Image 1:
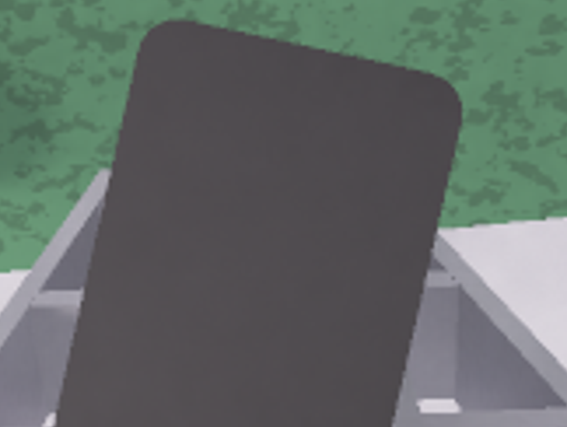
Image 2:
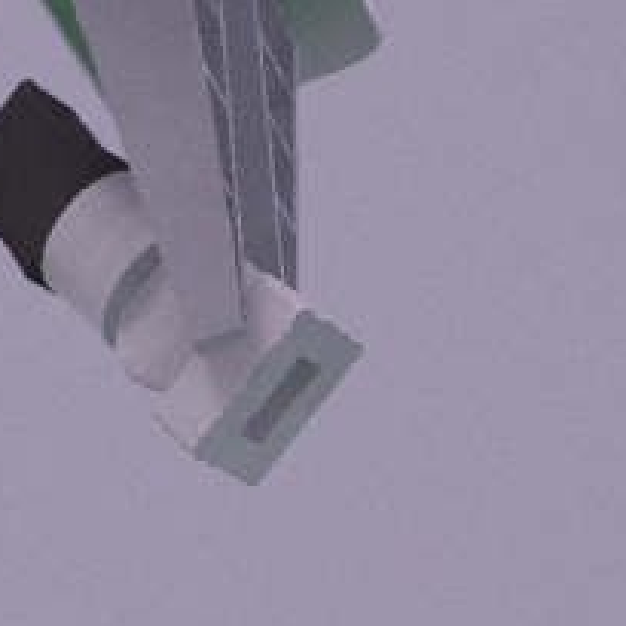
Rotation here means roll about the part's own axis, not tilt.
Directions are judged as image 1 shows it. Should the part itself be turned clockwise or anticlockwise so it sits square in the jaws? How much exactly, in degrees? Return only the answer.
16° anticlockwise
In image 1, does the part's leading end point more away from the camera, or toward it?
Away
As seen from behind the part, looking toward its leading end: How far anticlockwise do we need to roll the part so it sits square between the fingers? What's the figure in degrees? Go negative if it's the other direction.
16
